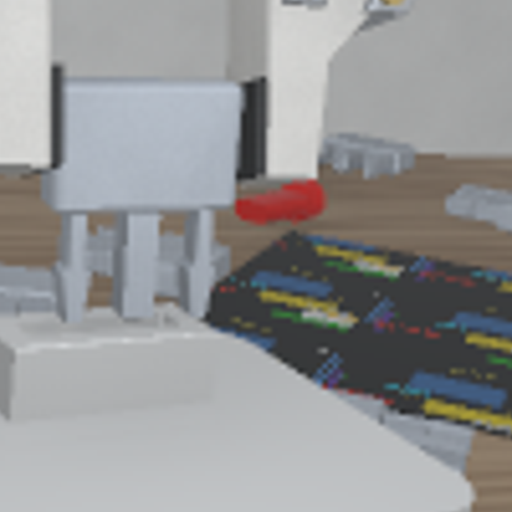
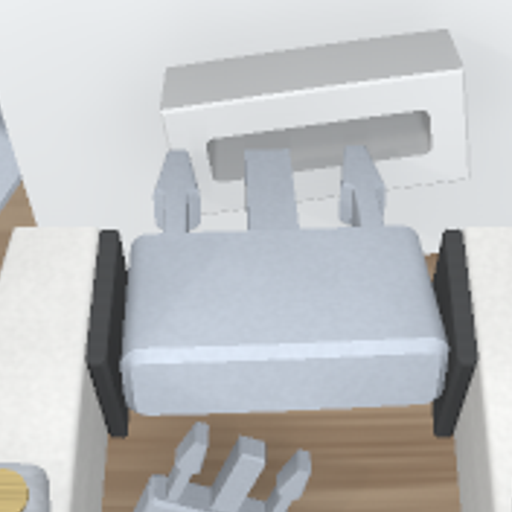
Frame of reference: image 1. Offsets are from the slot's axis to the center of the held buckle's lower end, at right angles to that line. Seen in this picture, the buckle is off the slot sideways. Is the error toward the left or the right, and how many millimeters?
Toward the right, 5.1 mm
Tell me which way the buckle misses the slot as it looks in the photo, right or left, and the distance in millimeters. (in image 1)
Right, 5.1 millimeters
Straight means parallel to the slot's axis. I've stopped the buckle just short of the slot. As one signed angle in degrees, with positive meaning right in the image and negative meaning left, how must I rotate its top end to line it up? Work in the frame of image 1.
2°
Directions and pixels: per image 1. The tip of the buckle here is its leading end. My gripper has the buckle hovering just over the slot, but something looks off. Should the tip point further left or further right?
Further left.
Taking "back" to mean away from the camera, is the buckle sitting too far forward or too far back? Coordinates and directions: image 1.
too far back
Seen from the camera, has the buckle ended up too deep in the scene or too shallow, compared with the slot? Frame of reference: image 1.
Too deep
